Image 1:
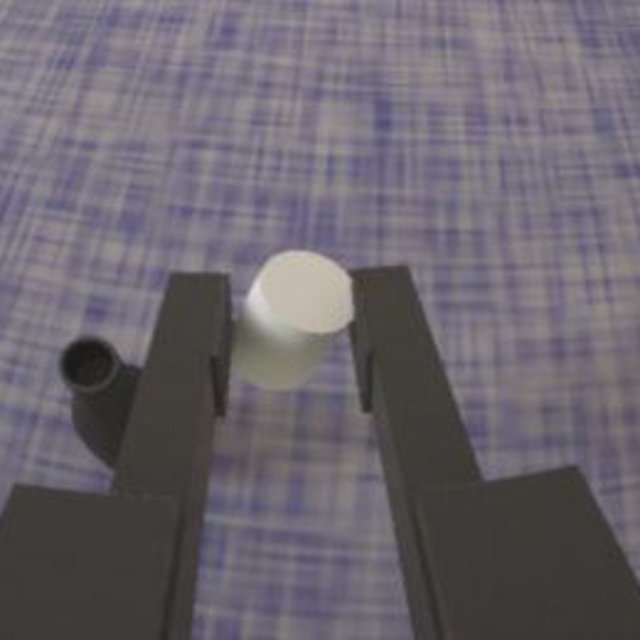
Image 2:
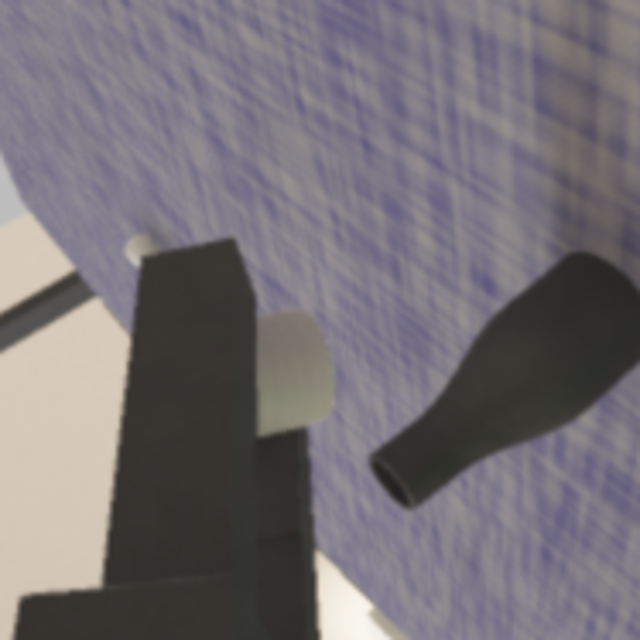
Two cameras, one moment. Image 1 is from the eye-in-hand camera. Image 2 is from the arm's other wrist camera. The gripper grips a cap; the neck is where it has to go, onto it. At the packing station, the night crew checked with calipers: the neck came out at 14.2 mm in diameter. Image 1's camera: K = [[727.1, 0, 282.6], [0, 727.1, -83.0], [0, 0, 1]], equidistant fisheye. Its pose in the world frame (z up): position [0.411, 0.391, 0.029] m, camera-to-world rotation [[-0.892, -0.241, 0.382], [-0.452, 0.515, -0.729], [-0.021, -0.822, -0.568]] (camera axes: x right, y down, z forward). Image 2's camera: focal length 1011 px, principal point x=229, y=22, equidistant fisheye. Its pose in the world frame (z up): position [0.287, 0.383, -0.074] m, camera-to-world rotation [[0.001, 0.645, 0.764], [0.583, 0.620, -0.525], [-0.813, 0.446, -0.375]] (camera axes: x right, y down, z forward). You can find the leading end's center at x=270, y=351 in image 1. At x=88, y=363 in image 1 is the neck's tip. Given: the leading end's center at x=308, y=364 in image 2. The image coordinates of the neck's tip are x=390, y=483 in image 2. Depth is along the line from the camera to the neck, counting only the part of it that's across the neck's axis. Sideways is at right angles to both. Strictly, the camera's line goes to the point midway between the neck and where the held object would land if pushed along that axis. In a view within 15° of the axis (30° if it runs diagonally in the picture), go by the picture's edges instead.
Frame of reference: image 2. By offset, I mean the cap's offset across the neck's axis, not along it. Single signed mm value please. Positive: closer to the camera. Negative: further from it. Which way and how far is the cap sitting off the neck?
30.6
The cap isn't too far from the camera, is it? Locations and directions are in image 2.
No, it isn't.
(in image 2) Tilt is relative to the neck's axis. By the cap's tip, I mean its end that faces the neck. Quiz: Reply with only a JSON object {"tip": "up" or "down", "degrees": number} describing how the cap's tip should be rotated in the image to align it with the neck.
{"tip": "up", "degrees": 20}
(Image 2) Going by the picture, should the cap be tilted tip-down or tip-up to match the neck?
tip-up
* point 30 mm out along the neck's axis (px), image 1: x=51, y=307
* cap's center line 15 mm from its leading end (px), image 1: x=294, y=314
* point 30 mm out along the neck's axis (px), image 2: x=261, y=576
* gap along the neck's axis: 6.9 mm
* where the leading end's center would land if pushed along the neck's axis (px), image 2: x=342, y=341
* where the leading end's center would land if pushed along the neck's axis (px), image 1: x=271, y=362
